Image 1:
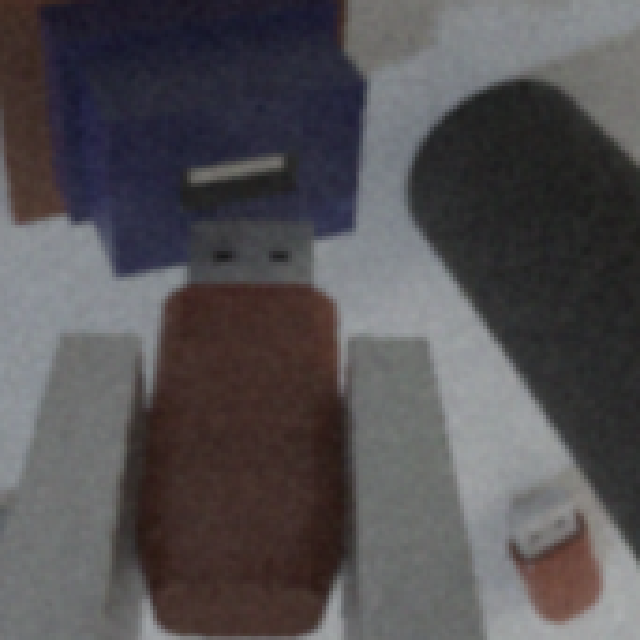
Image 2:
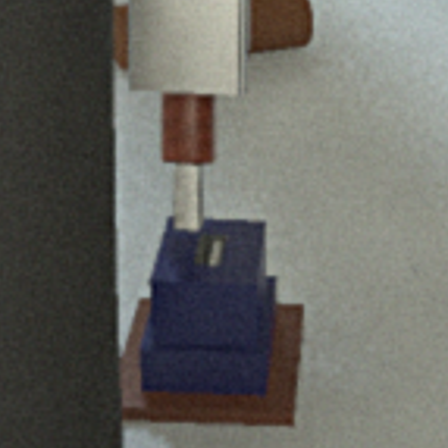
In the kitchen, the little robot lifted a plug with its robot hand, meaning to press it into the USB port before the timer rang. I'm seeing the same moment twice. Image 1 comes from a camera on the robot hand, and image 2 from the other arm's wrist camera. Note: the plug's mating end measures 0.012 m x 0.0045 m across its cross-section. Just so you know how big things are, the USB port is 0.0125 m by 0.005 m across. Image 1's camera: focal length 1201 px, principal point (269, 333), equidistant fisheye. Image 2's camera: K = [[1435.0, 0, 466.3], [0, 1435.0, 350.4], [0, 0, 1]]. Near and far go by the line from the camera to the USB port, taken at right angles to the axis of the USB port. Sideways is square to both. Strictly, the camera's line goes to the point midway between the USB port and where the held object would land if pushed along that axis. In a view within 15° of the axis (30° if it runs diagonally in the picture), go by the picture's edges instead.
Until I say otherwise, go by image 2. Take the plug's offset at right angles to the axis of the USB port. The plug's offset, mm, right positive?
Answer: -3.9 mm
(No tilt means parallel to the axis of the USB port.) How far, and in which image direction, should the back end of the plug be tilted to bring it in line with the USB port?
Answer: 2° to the left
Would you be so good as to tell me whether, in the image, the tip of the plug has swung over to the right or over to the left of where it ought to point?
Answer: It has swung 2° over to the left.
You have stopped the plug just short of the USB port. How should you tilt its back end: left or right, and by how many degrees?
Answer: Left, 2°
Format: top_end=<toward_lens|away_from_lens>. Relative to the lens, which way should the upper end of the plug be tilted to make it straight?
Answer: top_end=toward_lens
